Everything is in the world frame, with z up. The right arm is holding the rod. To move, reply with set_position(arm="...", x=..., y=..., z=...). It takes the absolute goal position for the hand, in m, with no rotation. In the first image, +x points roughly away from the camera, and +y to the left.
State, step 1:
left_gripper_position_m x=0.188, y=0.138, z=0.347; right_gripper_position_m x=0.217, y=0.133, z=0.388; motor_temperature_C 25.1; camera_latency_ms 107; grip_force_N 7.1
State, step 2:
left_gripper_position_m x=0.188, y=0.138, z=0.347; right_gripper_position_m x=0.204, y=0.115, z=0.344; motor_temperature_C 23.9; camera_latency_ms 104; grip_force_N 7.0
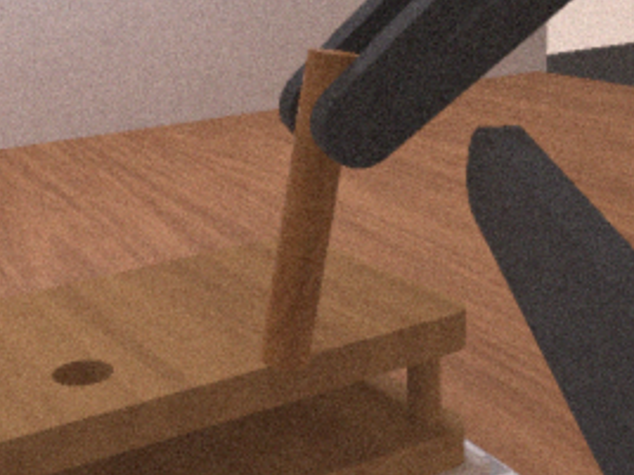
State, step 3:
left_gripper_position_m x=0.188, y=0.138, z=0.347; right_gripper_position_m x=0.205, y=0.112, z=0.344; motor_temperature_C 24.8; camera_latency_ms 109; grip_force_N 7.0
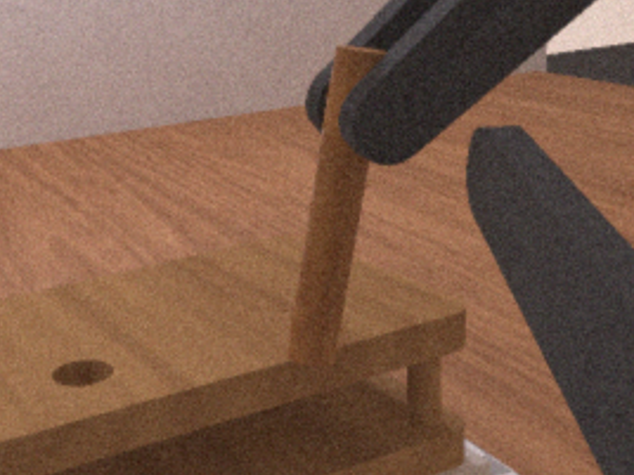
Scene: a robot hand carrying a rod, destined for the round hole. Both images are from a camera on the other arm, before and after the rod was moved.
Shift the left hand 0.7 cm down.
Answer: set_position(arm="left", x=0.188, y=0.138, z=0.340)

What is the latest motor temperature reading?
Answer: 24.8 C
